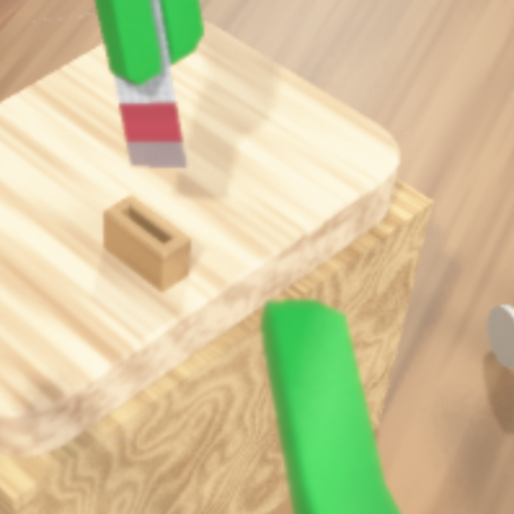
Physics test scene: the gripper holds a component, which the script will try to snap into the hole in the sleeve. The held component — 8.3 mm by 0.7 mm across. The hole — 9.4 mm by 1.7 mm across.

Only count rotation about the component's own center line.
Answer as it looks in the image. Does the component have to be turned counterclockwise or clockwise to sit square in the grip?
clockwise
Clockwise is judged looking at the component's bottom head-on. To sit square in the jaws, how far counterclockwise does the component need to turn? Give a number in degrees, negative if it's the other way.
28
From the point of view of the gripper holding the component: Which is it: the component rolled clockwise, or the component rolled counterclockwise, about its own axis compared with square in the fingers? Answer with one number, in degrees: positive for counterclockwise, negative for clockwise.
28
